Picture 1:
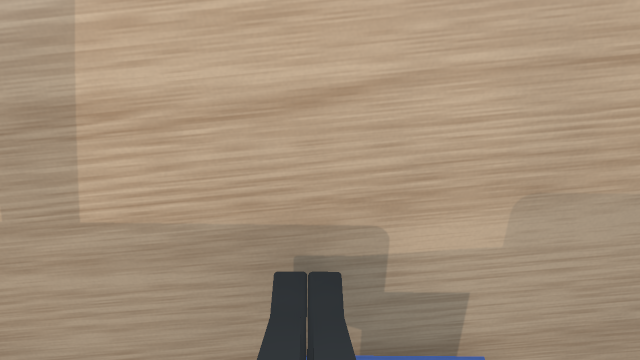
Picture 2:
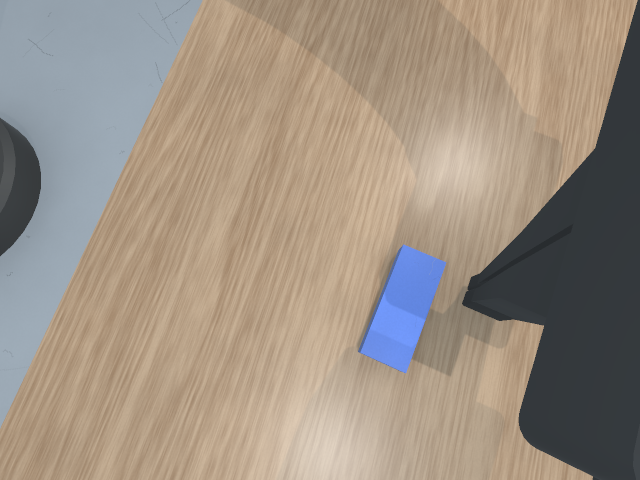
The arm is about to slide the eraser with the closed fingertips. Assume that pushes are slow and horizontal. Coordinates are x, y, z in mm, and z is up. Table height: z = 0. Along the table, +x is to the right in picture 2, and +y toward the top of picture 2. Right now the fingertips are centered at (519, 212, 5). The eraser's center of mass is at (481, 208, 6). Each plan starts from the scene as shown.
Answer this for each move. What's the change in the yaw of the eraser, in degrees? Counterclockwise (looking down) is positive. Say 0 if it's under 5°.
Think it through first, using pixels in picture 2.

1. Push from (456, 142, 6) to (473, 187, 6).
Center of mass: (401, 307)
Path: (350, 470) to (386, 357)
The line of the push goes through the center of mass.
That leaves almost no lever to turn it.
Answer: 0

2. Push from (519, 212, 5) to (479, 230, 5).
Center of mass: (401, 307)
Path: (485, 298) to (395, 260)
Looking along the push, its line passes 19 mm right of the center of mass.
Pushing on the right turns it counterclockwise.
Answer: 50

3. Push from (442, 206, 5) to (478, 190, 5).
Center of mass: (401, 307)
Path: (316, 312) to (398, 348)
Looking along the push, its line passes 18 mm right of the center of mass.
Pushing on the right turns it counterclockwise.
Answer: 43

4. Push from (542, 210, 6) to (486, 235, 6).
Center of mass: (401, 307)
Path: (536, 304) to (409, 251)
Looking along the push, its line passes 26 mm right of the center of mass.
Pushing on the right turns it counterclockwise.
Answer: 41

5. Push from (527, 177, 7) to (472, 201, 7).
Center of mass: (401, 307)
Path: (512, 380) to (384, 323)
Looking along the push, its line passes 10 mm left of the center of mass.
Pushing on the left turns it clockwise.
Answer: -40
